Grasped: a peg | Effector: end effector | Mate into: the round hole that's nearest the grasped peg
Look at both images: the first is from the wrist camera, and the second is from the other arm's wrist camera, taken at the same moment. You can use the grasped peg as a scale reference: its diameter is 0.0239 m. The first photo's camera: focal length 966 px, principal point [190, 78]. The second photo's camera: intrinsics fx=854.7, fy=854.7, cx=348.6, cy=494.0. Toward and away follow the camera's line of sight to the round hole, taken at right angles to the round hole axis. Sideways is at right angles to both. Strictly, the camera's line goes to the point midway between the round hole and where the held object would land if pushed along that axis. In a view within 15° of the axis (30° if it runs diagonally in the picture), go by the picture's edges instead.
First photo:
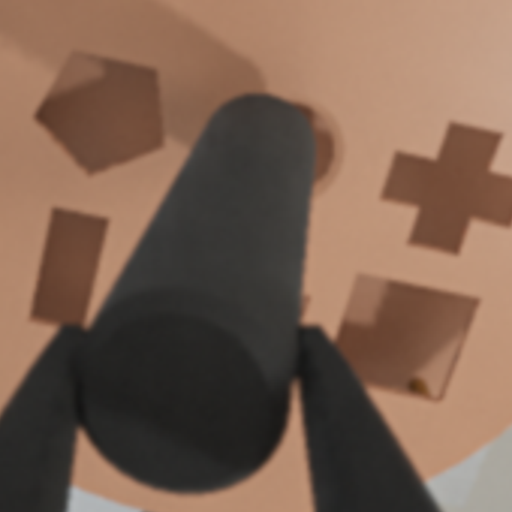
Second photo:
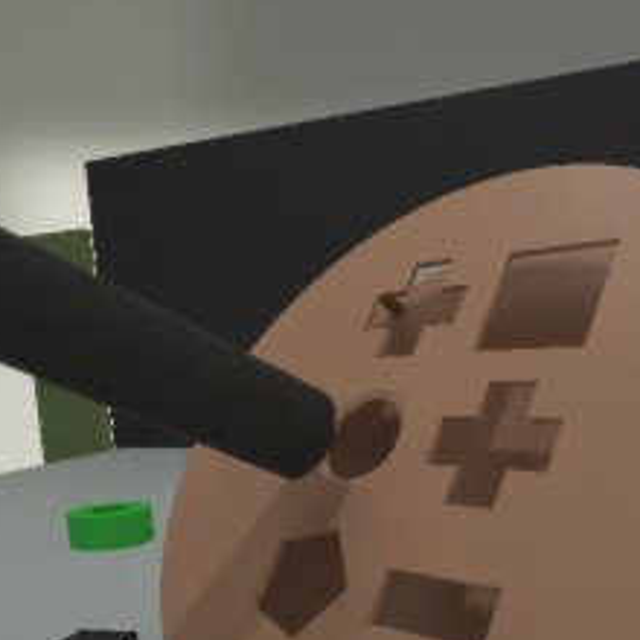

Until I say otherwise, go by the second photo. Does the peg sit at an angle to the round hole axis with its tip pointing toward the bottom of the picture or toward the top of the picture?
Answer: Up
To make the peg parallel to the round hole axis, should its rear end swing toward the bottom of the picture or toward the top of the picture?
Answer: Up
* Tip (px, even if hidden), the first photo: [259, 146]
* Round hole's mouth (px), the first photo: [281, 152]
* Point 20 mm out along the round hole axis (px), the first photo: [289, 191]
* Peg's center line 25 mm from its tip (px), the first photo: [247, 181]
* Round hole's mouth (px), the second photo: [360, 436]
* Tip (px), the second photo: [309, 437]
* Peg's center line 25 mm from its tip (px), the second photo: [229, 400]
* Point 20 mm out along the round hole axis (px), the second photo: [313, 395]
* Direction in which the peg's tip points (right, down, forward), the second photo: [0.71, 0.29, 0.64]
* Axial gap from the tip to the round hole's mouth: 11.7 mm
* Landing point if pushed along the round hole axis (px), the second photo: [336, 459]
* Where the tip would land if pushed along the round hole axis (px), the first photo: [255, 125]
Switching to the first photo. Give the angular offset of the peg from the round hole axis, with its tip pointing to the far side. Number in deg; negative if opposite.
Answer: 10
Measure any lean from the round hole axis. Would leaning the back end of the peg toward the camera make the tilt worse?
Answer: Yes
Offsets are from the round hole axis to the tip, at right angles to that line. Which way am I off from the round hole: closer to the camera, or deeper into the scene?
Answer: Closer to the camera.
